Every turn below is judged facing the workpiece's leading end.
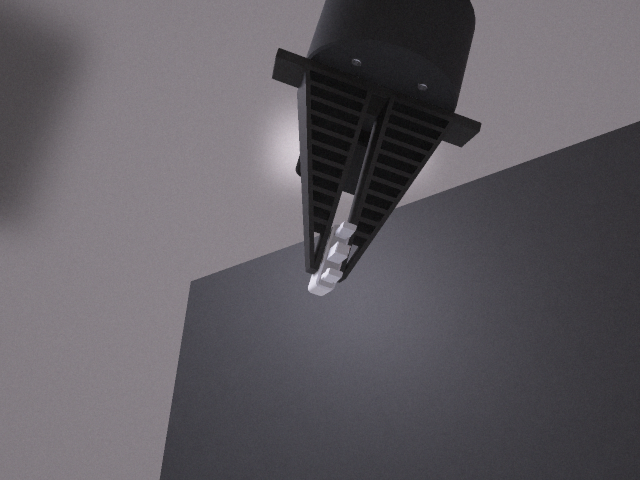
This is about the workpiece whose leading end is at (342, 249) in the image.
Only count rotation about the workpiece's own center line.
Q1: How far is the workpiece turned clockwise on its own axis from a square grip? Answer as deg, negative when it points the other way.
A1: 1
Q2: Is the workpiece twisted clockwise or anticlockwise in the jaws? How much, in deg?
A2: Clockwise, 1°
